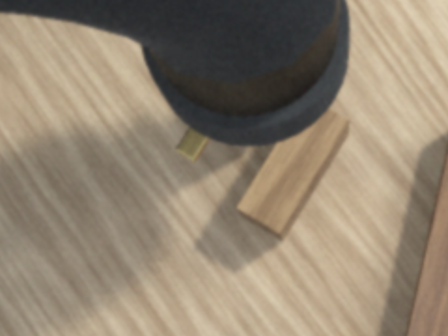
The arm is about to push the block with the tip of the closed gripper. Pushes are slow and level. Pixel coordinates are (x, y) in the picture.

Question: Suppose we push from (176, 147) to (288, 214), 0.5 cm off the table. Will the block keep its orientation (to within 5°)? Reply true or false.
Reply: false
